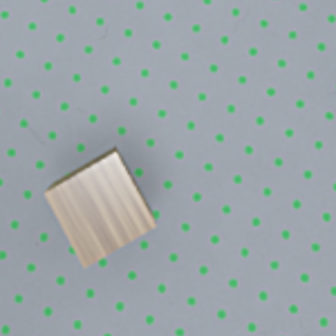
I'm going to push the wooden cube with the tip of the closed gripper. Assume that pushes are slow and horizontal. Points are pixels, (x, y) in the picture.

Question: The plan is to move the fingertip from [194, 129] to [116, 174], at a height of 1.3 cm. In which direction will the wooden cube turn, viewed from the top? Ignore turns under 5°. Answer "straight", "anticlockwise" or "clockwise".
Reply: anticlockwise
